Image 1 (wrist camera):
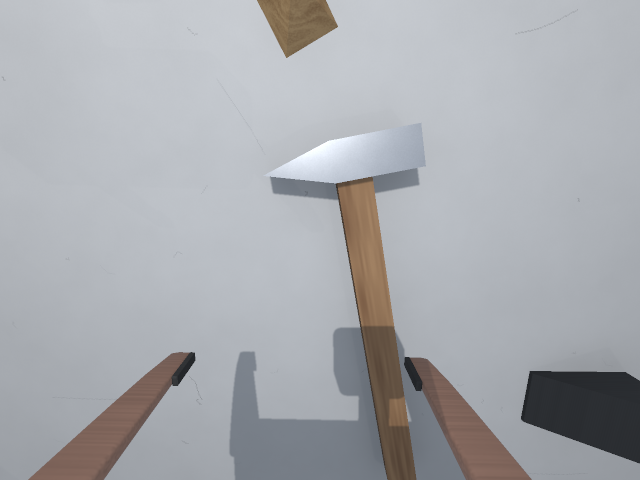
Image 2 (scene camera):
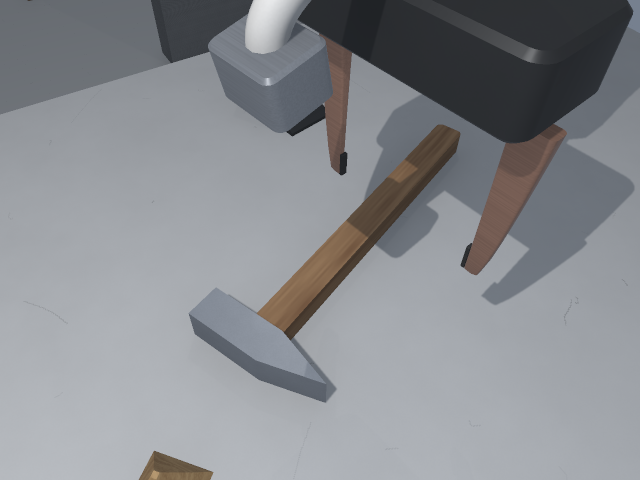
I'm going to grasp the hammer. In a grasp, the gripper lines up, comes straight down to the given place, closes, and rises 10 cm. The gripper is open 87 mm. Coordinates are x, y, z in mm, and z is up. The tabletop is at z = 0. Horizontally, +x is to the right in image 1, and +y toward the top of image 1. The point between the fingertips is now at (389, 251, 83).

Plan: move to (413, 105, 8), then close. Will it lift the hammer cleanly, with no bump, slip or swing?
No.

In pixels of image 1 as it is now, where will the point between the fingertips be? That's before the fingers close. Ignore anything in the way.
(338, 465)
